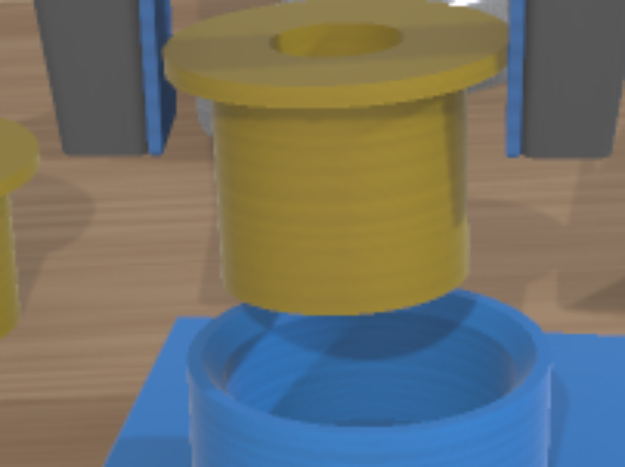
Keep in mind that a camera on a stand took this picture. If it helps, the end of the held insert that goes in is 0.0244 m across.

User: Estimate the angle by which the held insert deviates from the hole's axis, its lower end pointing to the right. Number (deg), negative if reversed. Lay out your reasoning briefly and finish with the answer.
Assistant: Lower end at (344, 272)
20 mm back along its center line: (337, 70)
If it were straight, that would be at (342, 74)
The difference has a component of 5.2 px to the left
At about 10.55 px/mm, that's 5.2 / 10.55 = 0.5 mm
Its top leans asin(0.5 / 20) = 1° that way, so its lower end points to the right
So: 1
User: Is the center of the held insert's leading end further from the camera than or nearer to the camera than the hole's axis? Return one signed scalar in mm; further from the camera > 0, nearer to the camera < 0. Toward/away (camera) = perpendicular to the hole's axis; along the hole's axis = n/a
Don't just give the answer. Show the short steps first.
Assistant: Lower end at (344, 272), hole at (368, 352)
Gap along the axis ≈ 6.7 mm
Pushed straight in, it lands at (345, 335)
Its miss has a component of 17.4 px further from the camera
Scale that way ≈ 4.2 px/mm
Offset = 17.4 / 4.2 = 4.1 mm
So: 4.1
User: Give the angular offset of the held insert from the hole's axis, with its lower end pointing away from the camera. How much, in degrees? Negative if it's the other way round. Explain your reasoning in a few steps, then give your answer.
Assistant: If it were straight, the held insert would be seen about 67° from end-on
It's seen about 71° from end-on
Its top leans 71 - 67 = 4° further from the camera, so its lower end points nearer to the camera
So: -4
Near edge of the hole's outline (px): (369, 417)
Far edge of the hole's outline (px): (367, 293)
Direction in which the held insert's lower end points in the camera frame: [0.06, 0.87, 0.49]
